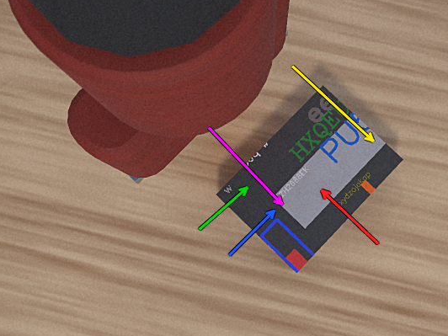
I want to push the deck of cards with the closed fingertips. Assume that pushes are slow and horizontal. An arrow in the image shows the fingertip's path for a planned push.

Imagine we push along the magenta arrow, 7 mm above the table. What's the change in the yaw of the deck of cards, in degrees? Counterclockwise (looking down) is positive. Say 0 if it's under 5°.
18
